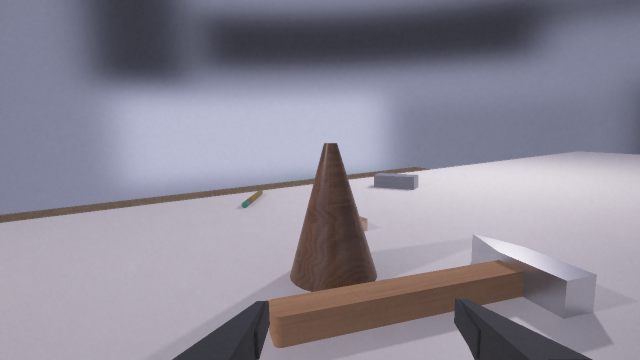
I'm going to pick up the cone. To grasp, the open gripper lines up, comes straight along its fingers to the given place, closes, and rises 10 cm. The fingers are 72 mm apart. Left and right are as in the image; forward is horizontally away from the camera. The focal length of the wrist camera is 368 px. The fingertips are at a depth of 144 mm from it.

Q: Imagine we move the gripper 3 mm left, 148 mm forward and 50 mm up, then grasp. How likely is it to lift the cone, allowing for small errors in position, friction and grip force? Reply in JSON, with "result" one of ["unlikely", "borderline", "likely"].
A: {"result": "borderline"}
